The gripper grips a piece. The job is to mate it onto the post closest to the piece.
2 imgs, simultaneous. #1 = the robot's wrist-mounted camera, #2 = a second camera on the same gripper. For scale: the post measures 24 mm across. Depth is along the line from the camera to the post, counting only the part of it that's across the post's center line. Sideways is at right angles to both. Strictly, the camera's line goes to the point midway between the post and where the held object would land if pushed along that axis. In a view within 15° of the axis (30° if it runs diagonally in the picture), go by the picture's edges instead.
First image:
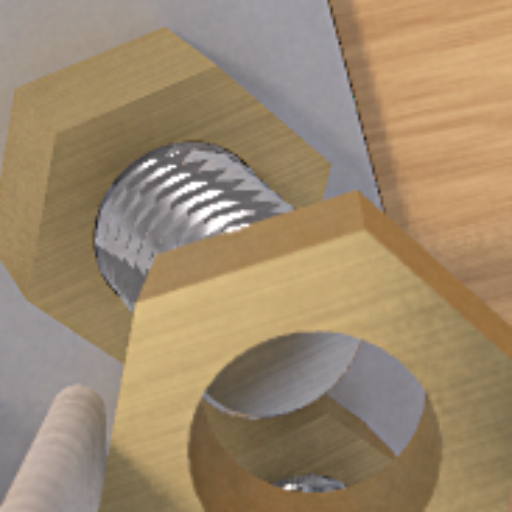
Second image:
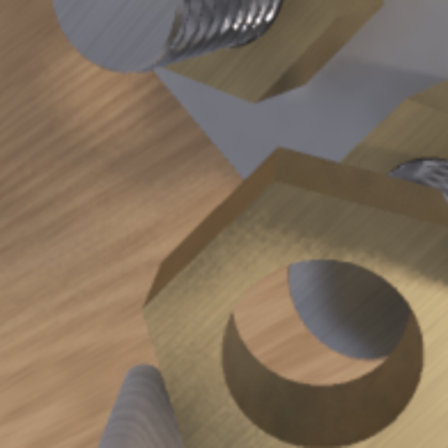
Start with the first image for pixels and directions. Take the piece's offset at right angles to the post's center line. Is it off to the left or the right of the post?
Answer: left
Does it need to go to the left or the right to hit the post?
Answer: right
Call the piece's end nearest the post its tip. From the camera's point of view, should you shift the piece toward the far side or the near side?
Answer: The near side
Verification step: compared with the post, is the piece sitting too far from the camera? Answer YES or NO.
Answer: YES
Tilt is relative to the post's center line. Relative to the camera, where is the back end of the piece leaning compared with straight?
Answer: Toward the camera
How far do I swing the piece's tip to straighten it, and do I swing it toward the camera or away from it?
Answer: 23°, toward the camera
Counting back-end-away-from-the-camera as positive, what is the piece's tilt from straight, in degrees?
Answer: -23 degrees
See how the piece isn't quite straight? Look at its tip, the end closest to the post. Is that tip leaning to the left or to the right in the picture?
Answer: Right
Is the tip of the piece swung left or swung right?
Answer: It's swung right.
